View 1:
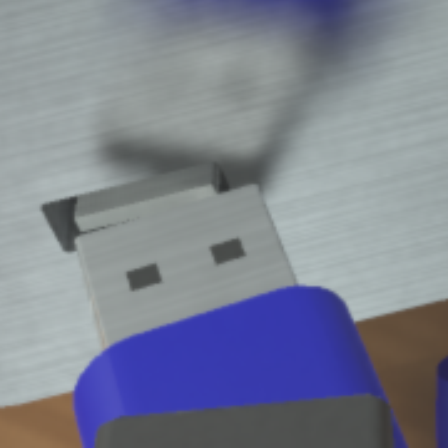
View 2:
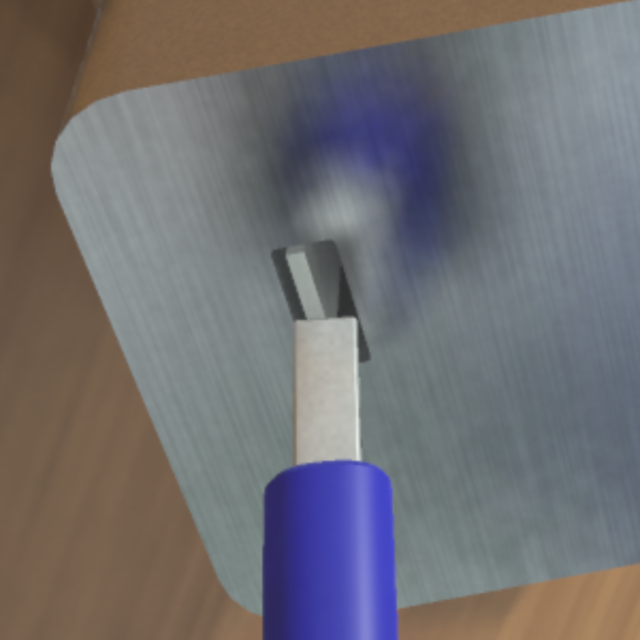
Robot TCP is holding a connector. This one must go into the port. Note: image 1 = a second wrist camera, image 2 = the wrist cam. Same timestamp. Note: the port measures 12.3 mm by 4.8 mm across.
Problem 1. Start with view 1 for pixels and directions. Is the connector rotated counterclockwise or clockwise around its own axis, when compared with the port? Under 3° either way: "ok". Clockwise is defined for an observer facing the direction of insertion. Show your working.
Across its tip, its midline runs from (78, 261) to (260, 206)
Matched to the port, that would run from (83, 275) to (256, 191)
So it's rolled about 12° clockwise
Final answer: Clockwise
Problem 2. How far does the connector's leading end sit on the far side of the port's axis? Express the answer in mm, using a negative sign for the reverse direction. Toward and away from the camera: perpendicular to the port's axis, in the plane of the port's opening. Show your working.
View 1: tip at (171, 233), port at (140, 207)
View 2: tip at (327, 358), port at (322, 307)
Let g be the gap along the axis, d the offset away from view 1's camera, and s the offset to the right in view 1
s ≈ 2.2 mm
In view 1 it looks 1.5 mm out along the axis: 0.71 g + 0.7 d - 0.01 s = 1.5
In view 2 it looks 0.7 mm across the axis (right is positive): -0.99 d - 0.13 s = 0.7
Solving: g = 3.1 mm, d = -1.0 mm
Final answer: -1.0
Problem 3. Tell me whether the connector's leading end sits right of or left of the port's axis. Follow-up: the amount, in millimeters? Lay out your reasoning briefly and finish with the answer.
Tip at (171, 233), port at (140, 207)
Gap along the axis ≈ 3.0 mm
Pushed straight in, it lands at (175, 199)
Its miss has a component of 33.3 px right
Scale that way ≈ 15.28 px/mm
Offset = 33.3 / 15.28 = 2.2 mm
Final answer: Right, 2.2 mm
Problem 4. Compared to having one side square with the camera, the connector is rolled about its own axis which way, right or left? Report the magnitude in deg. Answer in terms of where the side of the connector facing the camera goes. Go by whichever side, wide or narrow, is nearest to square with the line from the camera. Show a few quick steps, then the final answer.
Across its tip, its midline runs from (78, 261) to (260, 206)
Square to the camera, that would run from (80, 269) to (259, 198)
So it's rolled about 7° right
Final answer: Right, 7°
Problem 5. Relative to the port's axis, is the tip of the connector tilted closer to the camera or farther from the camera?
Farther
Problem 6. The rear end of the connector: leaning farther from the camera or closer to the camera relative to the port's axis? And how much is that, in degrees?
Closer, 7°
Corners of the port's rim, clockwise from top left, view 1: (38, 205), (217, 160), (240, 210), (65, 253)
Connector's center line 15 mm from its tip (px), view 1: (225, 394)
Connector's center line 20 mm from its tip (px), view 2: (332, 626)
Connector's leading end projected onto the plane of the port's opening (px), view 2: (329, 330)
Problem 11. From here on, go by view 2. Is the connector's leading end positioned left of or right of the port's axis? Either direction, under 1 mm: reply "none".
none
